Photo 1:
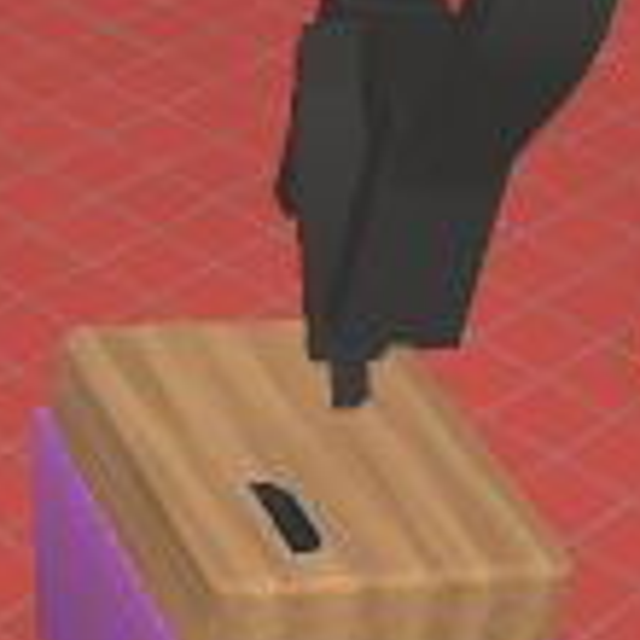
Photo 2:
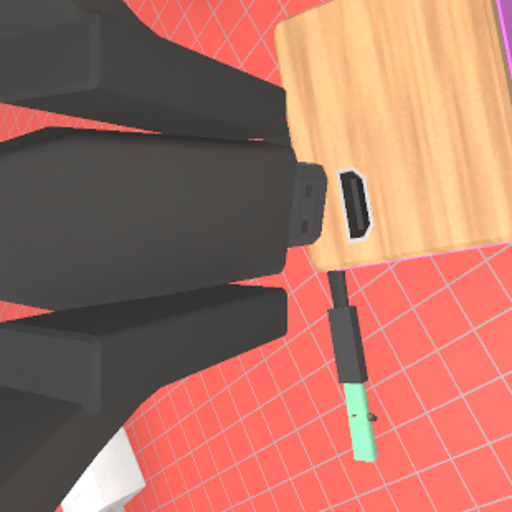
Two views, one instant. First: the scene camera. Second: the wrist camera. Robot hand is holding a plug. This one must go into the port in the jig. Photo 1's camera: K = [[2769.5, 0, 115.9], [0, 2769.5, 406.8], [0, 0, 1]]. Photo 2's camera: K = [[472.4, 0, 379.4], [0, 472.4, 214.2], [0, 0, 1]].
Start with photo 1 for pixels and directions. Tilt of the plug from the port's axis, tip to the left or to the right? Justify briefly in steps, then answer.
Tip at (352, 375)
30 mm back along its center line: (337, 164)
If it were straight, that would be at (412, 154)
The difference has a component of 69.2 px to the left
At about 8.83 px/mm, that's 69.2 / 8.83 = 7.8 mm
Its tail end leans asin(7.8 / 30) = 15° that way, so its tip points to the right
So: right
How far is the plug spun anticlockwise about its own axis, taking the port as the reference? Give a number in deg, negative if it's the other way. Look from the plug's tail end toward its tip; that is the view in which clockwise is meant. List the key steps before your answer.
Across its tip, its midline runs from (333, 375) to (370, 374)
Matched to the port, that would run from (334, 380) to (369, 369)
So it's rolled about 24° clockwise
So: -24
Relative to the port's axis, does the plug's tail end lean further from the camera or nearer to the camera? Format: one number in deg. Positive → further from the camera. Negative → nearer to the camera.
-9
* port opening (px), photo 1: (288, 517)
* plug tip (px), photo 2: (316, 204)
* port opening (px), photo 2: (355, 204)
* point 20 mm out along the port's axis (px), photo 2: (306, 202)
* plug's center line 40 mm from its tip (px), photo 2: (41, 220)
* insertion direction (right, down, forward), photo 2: [0.39, 0.00, 0.92]
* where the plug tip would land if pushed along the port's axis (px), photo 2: (368, 206)
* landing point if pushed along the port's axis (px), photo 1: (312, 520)
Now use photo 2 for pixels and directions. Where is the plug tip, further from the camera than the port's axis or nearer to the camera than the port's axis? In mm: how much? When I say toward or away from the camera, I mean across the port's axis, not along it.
nearer, 3.0 mm
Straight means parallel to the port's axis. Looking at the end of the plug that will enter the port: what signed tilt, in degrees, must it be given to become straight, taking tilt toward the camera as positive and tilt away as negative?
-17°
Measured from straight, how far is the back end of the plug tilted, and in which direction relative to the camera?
17°, away from the camera
